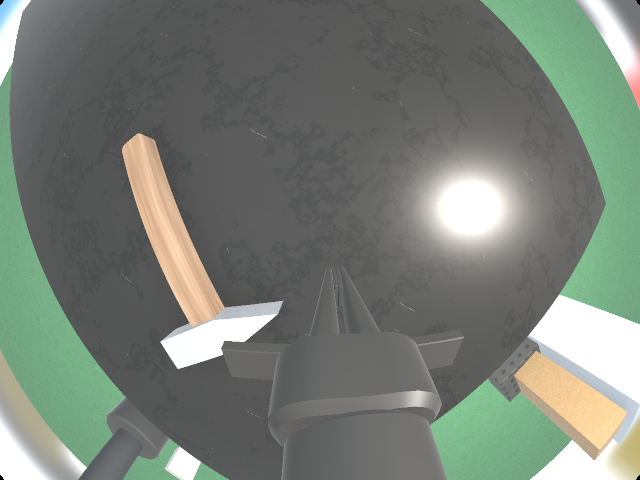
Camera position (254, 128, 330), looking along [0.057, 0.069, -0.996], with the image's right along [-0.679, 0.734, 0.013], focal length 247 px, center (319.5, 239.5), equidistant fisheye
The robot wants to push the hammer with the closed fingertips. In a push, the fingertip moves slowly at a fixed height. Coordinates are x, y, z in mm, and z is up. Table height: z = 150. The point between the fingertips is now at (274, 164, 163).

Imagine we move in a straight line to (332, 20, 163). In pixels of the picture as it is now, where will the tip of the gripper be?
(151, 201)

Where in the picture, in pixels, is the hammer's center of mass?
(207, 325)

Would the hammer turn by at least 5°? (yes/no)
yes

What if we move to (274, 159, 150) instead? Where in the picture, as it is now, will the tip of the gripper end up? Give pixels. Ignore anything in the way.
(328, 267)

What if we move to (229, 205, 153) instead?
(411, 263)

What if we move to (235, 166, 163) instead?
(375, 236)
